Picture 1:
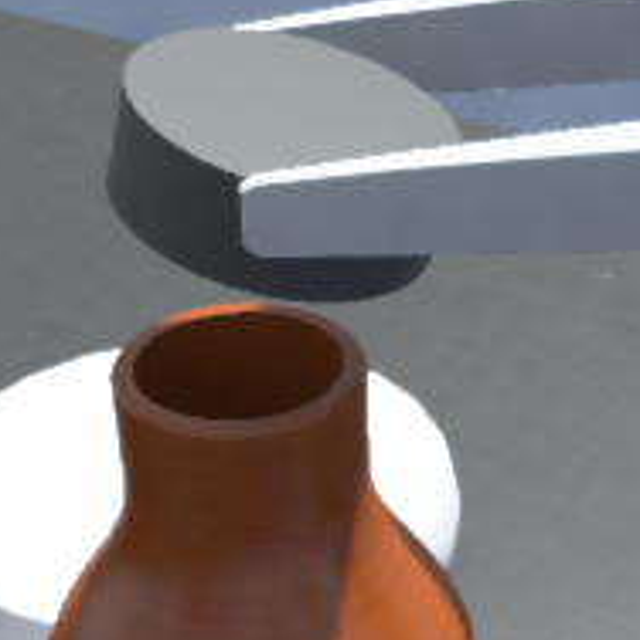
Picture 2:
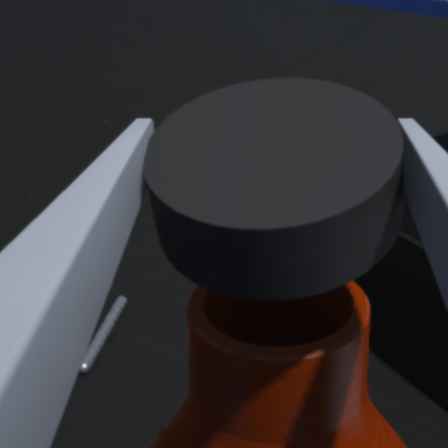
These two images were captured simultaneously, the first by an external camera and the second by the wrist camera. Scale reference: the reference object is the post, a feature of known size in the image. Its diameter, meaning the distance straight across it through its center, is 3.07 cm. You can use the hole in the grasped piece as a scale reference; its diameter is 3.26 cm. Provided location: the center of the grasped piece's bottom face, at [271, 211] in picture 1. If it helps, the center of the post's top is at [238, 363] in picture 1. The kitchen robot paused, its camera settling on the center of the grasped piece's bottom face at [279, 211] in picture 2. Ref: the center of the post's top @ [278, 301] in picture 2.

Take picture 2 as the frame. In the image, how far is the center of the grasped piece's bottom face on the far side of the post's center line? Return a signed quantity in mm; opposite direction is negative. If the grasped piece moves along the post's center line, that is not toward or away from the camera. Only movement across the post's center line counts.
-5
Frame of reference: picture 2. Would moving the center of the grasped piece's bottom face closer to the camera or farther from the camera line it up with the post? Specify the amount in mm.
5 mm farther
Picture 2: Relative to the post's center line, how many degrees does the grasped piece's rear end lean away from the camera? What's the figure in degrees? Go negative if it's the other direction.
-14.5
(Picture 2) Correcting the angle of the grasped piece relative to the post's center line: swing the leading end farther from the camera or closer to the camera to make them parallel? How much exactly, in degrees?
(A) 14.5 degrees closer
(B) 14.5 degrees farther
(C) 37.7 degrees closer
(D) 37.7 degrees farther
A
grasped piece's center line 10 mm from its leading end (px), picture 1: [290, 131]
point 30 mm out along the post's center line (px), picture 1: [220, 123]
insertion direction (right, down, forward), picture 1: [0.03, 0.78, 0.63]
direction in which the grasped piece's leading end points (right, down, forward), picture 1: [-0.23, 0.73, 0.64]
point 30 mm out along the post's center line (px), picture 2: [278, 132]
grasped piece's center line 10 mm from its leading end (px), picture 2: [273, 158]
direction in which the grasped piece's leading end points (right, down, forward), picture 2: [0.09, 0.84, 0.54]
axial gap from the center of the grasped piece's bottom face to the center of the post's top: 19 mm
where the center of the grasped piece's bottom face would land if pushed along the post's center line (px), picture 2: [279, 318]
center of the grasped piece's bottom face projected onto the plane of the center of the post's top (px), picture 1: [280, 358]
